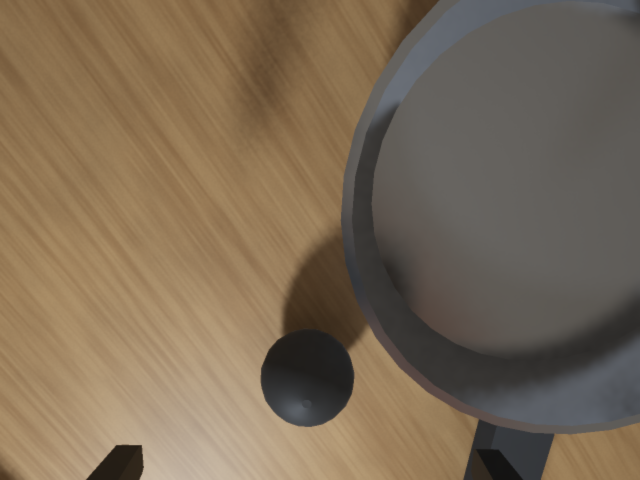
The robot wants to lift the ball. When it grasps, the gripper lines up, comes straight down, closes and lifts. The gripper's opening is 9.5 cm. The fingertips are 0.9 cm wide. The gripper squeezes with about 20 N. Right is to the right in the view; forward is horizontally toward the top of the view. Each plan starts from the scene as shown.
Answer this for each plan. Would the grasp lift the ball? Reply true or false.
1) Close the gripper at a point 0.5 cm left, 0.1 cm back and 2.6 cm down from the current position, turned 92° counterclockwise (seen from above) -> false
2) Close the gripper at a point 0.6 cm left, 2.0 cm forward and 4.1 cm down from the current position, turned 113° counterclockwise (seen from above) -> true
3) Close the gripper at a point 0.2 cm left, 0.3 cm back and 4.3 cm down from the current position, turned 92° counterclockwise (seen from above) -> true
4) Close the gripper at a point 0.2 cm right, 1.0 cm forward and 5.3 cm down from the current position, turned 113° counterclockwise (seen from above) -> true
